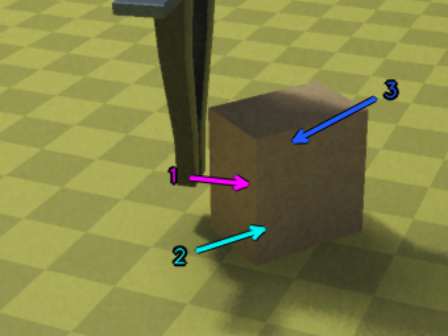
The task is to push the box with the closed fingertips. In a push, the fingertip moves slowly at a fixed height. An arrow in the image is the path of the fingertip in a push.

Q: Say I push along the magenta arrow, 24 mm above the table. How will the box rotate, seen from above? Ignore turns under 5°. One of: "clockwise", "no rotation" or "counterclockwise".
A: counterclockwise
